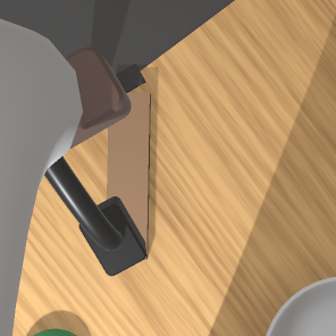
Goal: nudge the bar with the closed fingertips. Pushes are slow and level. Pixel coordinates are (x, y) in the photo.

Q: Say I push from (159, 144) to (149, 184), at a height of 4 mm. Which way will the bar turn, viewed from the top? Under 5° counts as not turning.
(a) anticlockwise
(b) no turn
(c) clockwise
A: b
